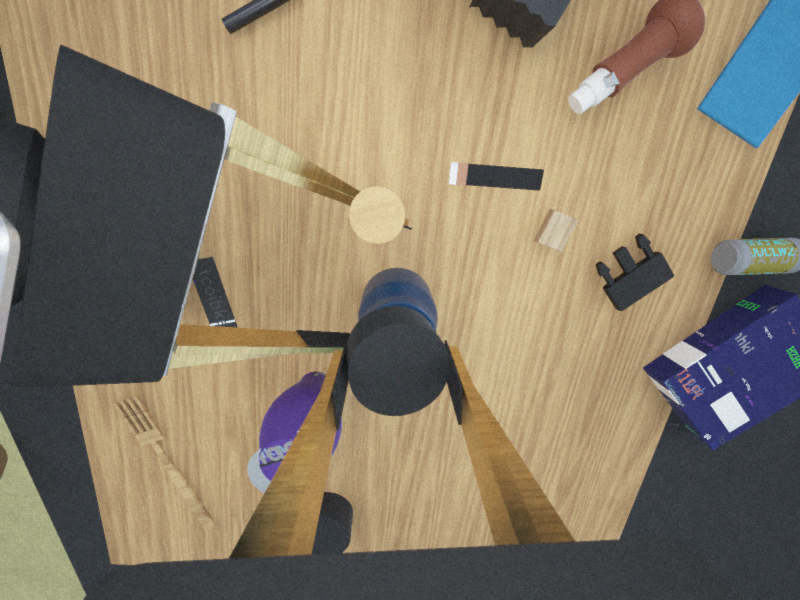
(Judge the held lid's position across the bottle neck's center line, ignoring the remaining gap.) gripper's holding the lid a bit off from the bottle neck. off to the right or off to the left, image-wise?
to the left
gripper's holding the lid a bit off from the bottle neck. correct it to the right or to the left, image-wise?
to the right
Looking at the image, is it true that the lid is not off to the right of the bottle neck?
Yes
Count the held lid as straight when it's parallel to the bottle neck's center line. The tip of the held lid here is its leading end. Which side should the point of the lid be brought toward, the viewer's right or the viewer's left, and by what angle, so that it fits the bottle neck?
The viewer's right, 8°
